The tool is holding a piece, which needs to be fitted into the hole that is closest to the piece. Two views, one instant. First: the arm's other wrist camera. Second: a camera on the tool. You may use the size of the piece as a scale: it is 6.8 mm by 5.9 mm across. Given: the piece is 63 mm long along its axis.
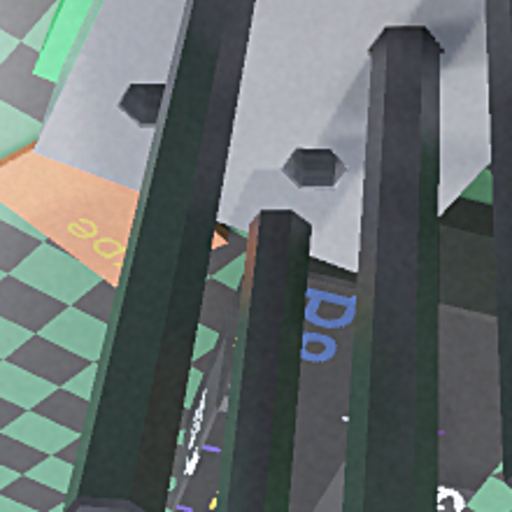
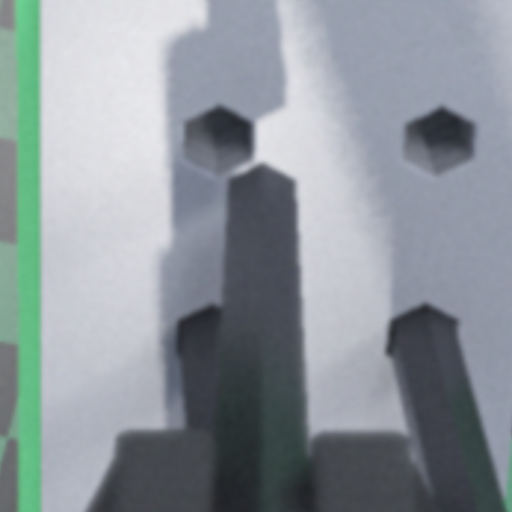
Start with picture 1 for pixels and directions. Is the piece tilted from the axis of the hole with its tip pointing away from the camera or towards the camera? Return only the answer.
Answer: Towards
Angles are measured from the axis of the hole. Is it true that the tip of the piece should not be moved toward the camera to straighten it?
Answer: Yes
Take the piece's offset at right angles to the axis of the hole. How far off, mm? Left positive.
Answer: 3.1 mm
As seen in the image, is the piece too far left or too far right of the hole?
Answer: Too far left
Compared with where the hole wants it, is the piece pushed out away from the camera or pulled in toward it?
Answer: Pulled in
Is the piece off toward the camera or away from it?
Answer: toward
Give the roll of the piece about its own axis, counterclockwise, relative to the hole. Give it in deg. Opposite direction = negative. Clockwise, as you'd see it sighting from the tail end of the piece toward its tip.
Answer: 2
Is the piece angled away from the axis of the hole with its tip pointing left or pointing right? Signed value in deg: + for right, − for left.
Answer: -1
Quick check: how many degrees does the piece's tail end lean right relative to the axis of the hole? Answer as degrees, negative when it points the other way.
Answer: 1
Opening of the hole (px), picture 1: [315, 169]
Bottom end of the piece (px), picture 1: [280, 221]
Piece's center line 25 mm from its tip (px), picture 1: [257, 453]
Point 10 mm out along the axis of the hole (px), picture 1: [307, 239]
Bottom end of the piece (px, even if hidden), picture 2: [262, 196]
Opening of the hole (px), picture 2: [218, 142]
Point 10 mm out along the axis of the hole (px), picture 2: [224, 202]
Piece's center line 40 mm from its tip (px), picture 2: [262, 452]
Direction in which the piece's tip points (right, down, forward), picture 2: [0.01, -0.22, 0.98]
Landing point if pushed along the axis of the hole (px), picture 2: [255, 143]
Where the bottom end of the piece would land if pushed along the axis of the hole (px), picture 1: [288, 158]
